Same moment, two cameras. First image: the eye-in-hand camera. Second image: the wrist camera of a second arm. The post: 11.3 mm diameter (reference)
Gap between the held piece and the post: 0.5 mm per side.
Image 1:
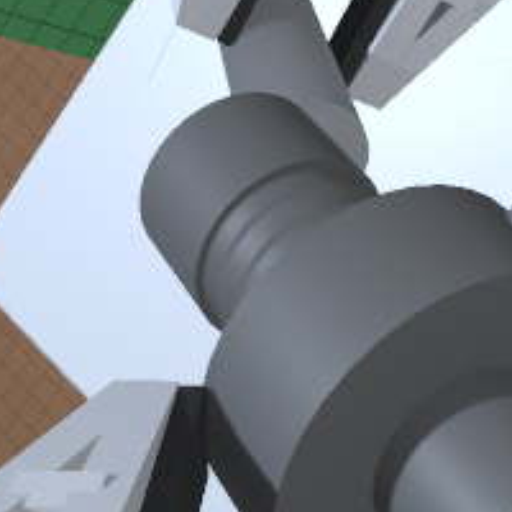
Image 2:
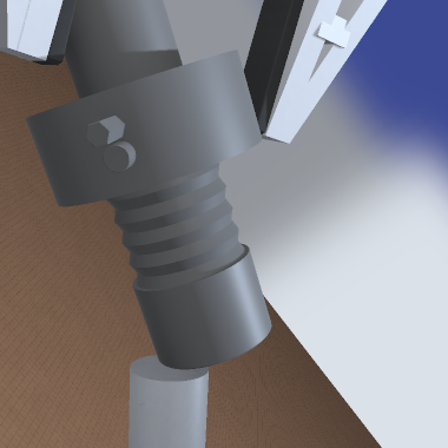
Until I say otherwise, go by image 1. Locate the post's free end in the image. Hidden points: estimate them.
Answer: [308, 156]
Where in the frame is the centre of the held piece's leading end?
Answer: [231, 178]
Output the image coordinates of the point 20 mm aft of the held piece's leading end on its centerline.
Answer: [338, 306]
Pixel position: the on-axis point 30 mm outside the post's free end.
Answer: [368, 342]
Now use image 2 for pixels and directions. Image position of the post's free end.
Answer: [169, 367]
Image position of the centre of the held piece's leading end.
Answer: [214, 341]
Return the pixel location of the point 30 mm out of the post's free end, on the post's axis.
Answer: [176, 153]
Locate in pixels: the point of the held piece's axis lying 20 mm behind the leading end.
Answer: [173, 213]
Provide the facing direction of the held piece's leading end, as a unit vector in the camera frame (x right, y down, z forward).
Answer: [0.30, 0.91, 0.29]
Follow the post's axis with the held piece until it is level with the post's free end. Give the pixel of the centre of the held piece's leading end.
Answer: [213, 360]
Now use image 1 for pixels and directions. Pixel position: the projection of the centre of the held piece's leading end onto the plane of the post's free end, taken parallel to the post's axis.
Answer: [228, 162]
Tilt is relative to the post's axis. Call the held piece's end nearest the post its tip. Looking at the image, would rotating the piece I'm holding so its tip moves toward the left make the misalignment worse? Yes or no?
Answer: Yes
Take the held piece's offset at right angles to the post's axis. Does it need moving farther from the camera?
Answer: Yes.
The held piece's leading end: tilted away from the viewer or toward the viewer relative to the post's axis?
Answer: toward
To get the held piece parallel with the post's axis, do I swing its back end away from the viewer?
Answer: no
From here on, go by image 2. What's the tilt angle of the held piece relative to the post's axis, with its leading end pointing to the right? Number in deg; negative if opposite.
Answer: +20
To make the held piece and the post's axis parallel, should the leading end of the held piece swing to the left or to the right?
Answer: left
